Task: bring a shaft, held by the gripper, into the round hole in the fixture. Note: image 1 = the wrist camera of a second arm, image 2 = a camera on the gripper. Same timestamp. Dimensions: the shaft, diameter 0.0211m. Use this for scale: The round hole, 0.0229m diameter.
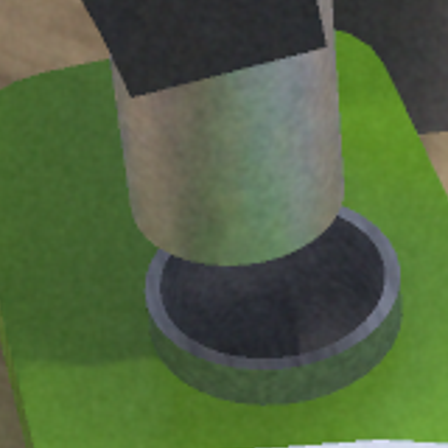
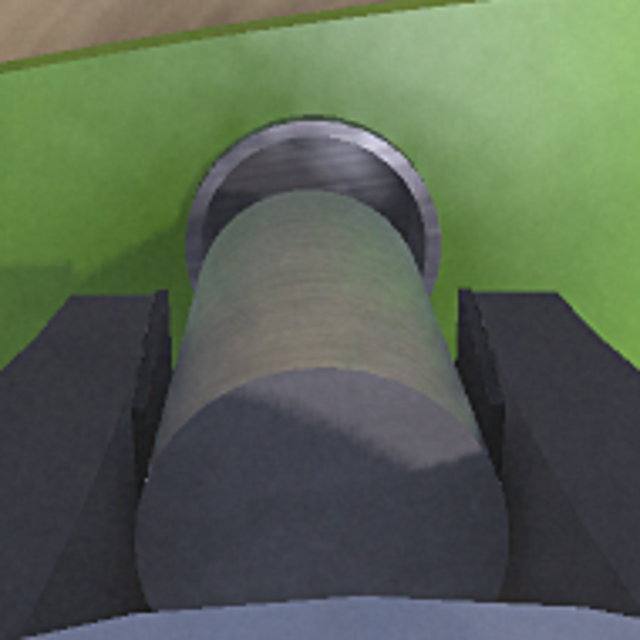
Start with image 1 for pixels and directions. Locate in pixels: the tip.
[237, 193]
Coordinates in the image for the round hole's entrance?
[272, 279]
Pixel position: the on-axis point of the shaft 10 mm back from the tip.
[229, 114]
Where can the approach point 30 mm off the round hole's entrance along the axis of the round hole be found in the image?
[250, 43]
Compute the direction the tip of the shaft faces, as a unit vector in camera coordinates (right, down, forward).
[0.07, 0.76, 0.64]
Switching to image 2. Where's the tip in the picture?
[309, 301]
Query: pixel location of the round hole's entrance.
[313, 248]
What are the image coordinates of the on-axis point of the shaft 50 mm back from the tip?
[320, 505]
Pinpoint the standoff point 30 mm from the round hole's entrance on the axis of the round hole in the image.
[319, 326]
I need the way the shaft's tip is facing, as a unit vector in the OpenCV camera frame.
[-0.01, -0.34, 0.94]
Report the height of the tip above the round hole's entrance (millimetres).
11 mm
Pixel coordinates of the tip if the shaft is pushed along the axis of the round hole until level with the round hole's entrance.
[307, 273]
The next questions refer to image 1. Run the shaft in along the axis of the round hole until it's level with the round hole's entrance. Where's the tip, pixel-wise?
[246, 278]
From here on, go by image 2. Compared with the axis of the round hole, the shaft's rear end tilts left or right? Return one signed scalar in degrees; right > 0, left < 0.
0
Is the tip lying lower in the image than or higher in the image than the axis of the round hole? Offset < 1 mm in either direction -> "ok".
lower
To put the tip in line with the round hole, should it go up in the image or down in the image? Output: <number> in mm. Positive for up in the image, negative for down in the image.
3
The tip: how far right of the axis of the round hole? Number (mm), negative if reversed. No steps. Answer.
-1
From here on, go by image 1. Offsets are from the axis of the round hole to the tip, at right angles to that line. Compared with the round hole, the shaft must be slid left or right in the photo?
Right
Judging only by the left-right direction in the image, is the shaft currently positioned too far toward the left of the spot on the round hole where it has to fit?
Yes
